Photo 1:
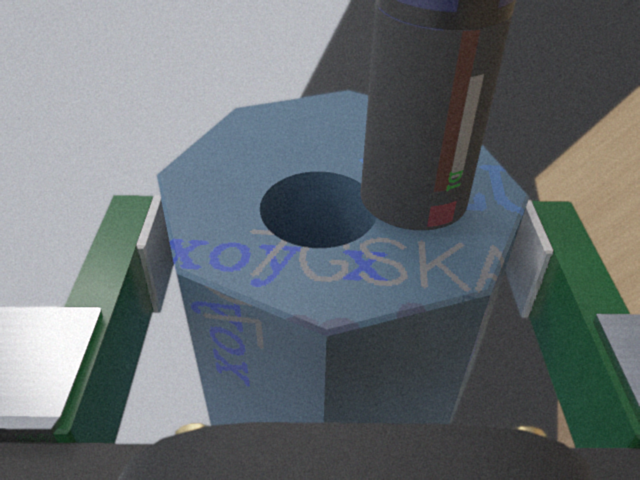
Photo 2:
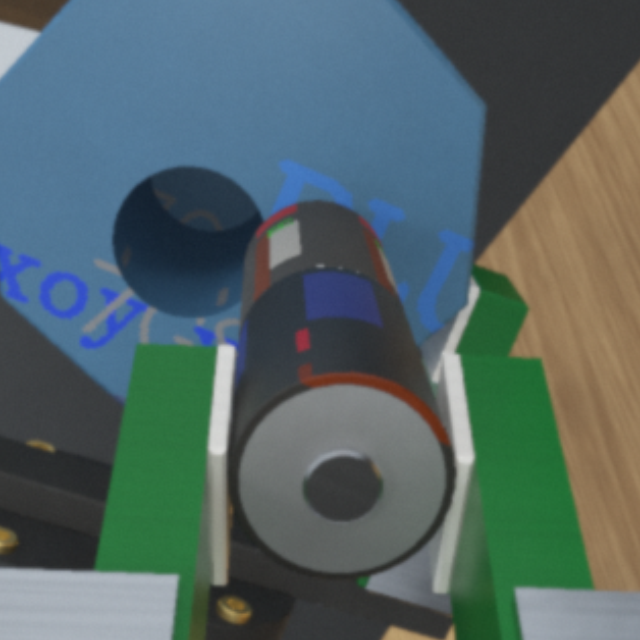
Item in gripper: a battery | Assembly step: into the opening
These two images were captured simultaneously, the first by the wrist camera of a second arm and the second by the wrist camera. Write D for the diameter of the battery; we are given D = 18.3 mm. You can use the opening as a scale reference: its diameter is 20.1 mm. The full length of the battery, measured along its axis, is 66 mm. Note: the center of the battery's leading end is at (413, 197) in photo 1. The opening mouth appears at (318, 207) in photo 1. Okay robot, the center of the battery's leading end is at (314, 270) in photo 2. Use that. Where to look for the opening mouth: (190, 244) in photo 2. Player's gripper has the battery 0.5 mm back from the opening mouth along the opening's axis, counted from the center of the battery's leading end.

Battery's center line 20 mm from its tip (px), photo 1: (430, 91)
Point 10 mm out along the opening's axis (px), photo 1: (319, 158)
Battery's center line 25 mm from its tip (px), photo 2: (322, 329)
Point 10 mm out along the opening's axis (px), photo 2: (183, 267)
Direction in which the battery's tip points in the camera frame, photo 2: [0.00, -0.40, 0.92]
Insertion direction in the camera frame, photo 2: [0.02, -0.43, 0.90]
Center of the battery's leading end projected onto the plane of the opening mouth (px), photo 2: (314, 269)
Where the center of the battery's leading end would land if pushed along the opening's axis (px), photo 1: (413, 200)
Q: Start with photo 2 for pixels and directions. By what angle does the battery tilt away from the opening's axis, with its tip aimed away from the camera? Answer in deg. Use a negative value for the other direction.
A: 2.2
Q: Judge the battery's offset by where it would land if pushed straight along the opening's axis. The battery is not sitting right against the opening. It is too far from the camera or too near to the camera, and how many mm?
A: Too far from the camera, by 1 mm.
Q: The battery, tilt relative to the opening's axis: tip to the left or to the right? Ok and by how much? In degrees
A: 0.9 degrees left
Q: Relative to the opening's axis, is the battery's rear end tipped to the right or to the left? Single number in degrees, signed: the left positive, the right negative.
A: -0.9
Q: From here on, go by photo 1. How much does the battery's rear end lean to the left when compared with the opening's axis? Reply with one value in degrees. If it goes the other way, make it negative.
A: -0.1
